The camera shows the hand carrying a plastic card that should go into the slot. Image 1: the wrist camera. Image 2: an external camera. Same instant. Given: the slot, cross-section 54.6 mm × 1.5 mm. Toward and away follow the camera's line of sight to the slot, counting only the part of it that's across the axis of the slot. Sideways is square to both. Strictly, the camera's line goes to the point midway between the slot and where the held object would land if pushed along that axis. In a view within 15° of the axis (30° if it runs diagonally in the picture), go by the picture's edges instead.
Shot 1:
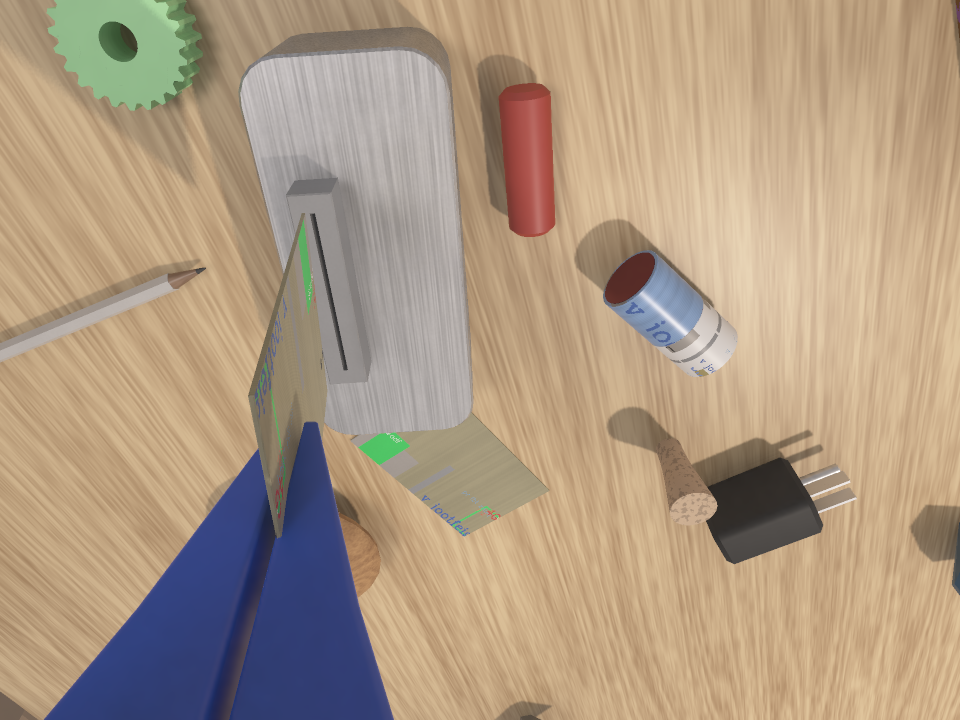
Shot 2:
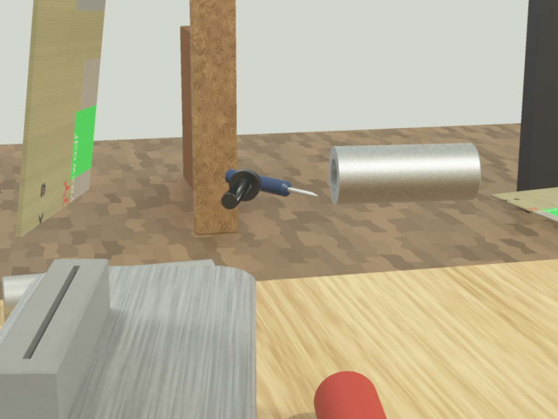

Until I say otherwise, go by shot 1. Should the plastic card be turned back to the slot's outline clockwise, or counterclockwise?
counterclockwise

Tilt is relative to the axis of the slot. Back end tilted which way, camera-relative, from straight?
Toward the camera.

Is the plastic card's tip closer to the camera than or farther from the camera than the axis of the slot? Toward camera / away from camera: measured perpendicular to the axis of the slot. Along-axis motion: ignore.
closer

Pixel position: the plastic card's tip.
(315, 308)

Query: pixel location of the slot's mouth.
(330, 298)

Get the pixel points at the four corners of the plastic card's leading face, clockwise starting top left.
(302, 218), (306, 218), (326, 386), (323, 386)

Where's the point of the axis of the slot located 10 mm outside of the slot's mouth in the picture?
(324, 314)

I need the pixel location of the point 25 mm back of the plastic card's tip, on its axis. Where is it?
(308, 352)

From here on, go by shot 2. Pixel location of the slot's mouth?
(54, 306)

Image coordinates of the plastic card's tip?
(57, 210)

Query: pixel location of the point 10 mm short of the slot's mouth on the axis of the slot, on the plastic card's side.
(52, 259)

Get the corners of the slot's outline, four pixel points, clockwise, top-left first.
(73, 266), (79, 266), (31, 357), (22, 357)

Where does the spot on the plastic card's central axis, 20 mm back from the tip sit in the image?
(64, 114)

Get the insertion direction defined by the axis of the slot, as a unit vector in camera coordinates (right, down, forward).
[0.00, 0.97, 0.26]

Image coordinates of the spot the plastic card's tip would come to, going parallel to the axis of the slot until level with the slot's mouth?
(61, 295)

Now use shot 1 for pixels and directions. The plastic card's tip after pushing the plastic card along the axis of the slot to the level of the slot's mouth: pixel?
(326, 277)

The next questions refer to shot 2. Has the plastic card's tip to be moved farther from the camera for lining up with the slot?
no

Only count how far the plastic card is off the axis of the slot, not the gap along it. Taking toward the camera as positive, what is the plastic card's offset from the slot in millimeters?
-7 mm

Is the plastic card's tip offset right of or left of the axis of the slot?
right

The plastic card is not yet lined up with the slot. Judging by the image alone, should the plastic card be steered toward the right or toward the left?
Toward the left
